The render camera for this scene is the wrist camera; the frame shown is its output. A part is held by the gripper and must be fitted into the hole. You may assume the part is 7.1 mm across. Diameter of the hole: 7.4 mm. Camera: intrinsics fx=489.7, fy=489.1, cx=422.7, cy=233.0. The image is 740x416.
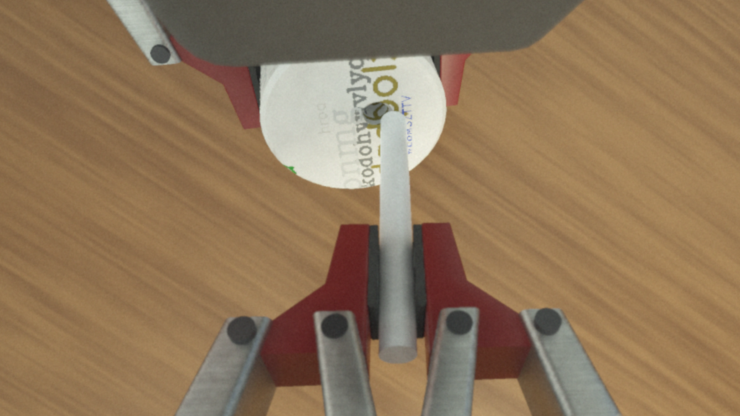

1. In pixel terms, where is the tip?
(393, 122)

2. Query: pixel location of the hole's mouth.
(376, 115)

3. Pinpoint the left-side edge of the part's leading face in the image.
(381, 124)

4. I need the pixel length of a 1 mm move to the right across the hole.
3.7

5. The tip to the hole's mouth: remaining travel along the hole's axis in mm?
2.0 mm

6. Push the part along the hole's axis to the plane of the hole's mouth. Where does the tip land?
(392, 117)

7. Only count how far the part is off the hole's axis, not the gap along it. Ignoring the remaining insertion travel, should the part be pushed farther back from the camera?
No.

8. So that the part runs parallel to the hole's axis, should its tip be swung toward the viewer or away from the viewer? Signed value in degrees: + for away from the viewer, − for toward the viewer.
-1

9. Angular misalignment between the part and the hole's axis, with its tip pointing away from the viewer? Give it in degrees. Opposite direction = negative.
1

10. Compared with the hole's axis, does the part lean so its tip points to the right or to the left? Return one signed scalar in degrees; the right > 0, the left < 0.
9

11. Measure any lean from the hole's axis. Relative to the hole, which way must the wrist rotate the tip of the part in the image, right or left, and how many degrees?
Left, 9 degrees

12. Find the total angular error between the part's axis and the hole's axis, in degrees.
9
